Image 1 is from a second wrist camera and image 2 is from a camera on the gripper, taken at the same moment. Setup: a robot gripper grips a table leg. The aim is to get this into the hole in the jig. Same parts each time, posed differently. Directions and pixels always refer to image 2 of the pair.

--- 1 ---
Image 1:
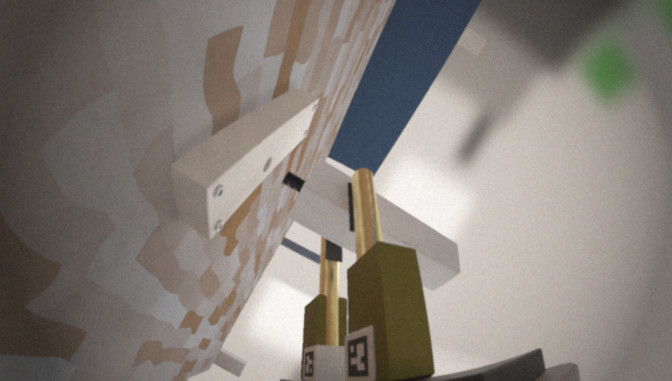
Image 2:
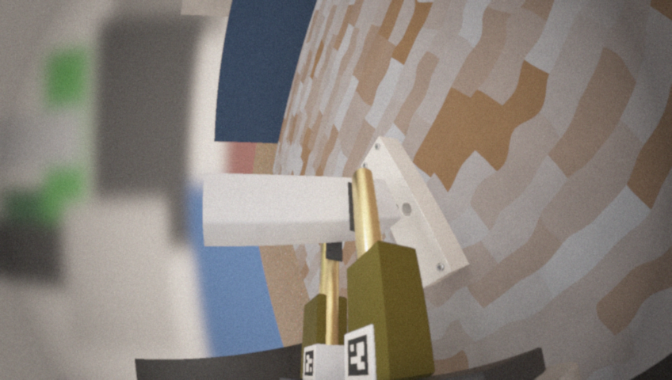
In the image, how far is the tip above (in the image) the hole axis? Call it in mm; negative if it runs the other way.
1.0
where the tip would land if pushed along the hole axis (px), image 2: [407, 208]

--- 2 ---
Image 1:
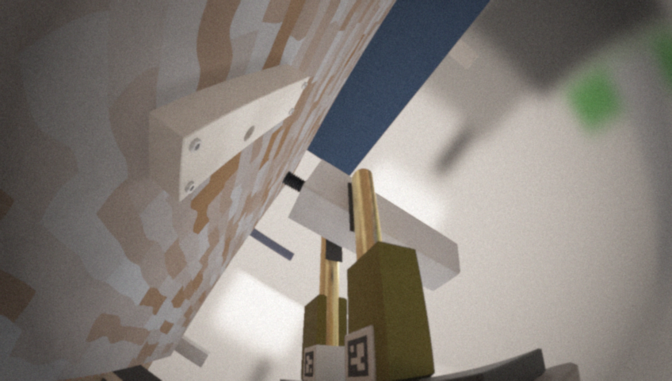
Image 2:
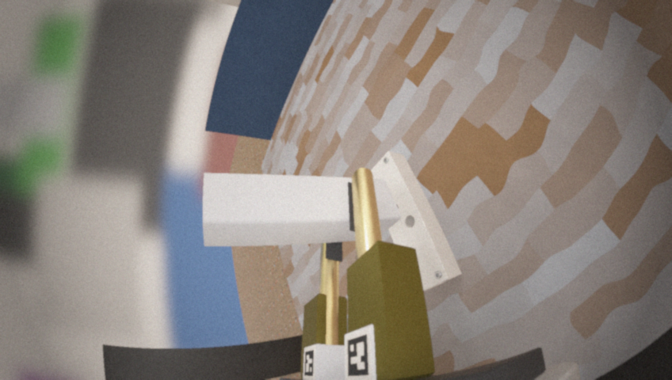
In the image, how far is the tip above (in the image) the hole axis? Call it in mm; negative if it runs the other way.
8.0
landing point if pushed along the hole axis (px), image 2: [420, 210]
